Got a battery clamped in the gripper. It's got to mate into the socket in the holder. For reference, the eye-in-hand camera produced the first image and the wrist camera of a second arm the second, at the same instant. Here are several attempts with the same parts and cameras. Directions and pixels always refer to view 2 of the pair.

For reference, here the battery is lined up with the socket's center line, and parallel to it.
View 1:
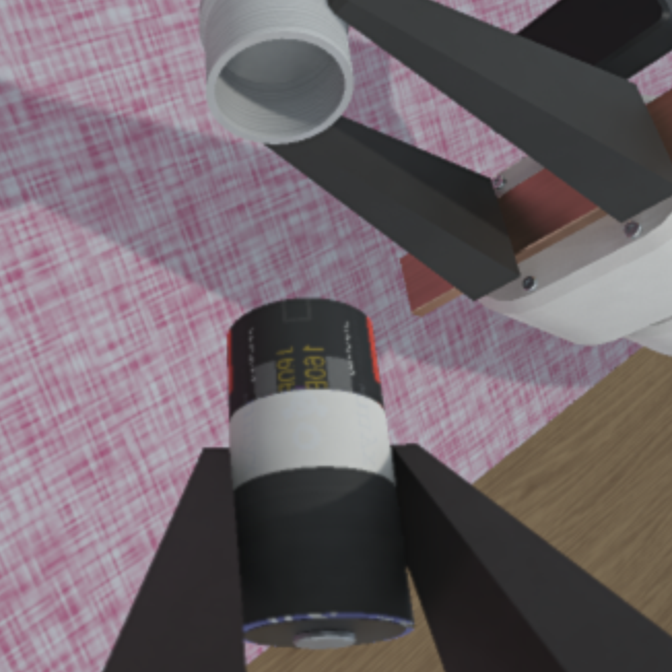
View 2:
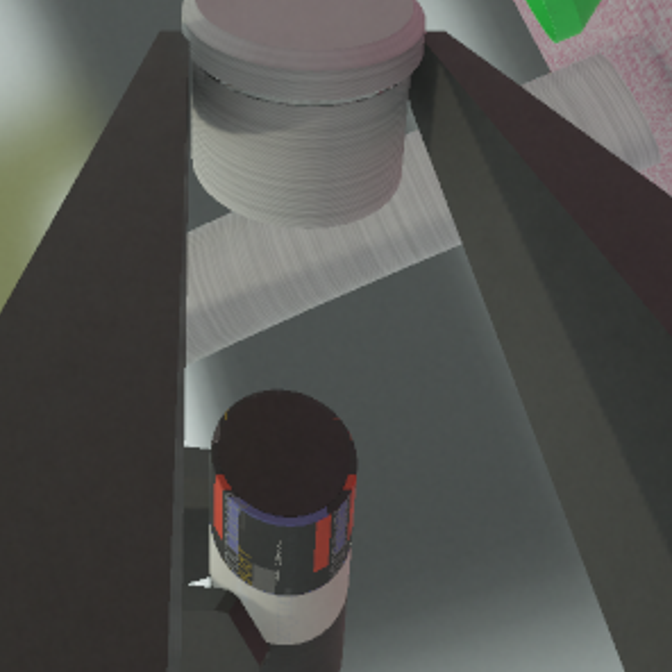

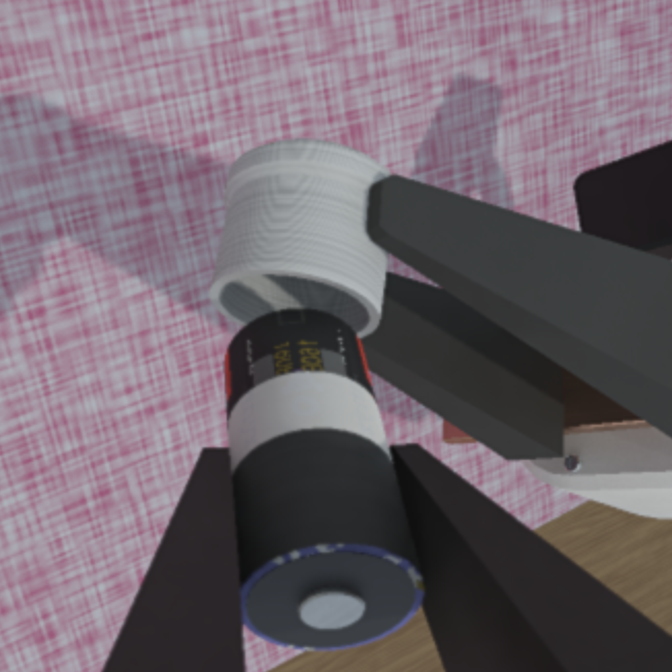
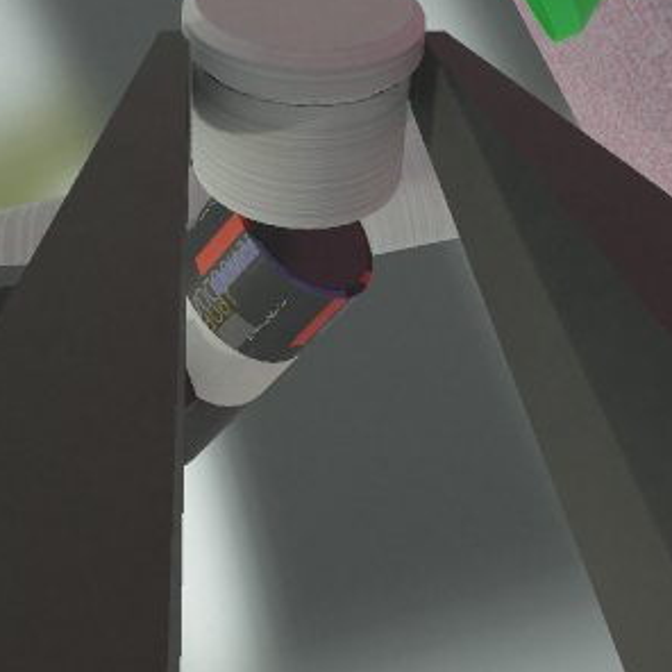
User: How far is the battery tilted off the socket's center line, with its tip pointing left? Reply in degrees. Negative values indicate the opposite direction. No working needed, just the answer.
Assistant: -32
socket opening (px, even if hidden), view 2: [295, 157]
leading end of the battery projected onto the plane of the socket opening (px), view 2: [307, 170]
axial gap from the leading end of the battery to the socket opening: 9.1 mm
